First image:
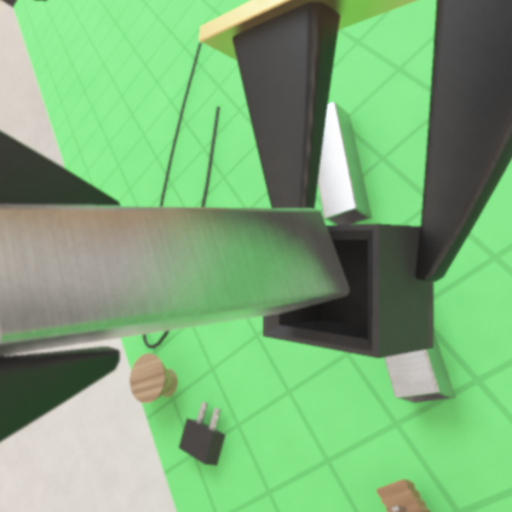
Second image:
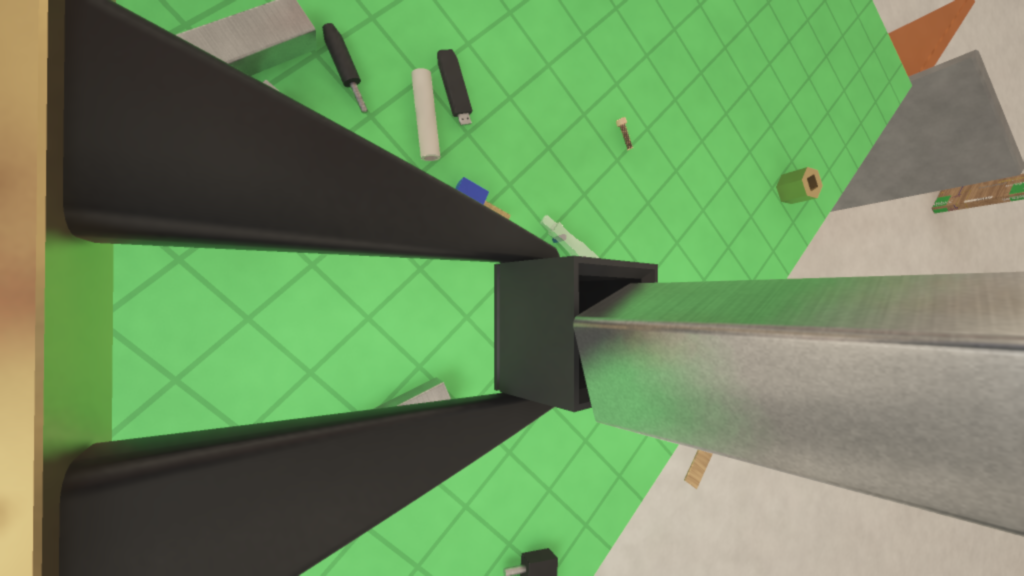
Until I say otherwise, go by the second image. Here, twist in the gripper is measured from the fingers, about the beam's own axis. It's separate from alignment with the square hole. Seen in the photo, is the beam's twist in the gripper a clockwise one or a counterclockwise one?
It's a counterclockwise twist.

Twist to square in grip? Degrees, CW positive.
+20°

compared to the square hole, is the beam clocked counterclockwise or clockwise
counterclockwise

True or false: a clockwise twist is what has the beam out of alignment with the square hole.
False

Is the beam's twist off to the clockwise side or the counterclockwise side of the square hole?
counterclockwise

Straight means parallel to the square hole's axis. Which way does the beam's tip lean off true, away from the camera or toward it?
Toward

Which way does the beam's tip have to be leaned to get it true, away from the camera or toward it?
Away

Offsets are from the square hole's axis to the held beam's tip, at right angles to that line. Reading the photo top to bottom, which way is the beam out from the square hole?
Toward the bottom

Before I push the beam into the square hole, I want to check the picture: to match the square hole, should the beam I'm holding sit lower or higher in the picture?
higher

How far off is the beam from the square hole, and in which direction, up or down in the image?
3.8 mm down

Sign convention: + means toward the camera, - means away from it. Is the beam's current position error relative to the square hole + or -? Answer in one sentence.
The error is +.

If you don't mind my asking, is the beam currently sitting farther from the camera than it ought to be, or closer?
closer

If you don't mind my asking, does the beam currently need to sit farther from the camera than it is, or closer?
farther
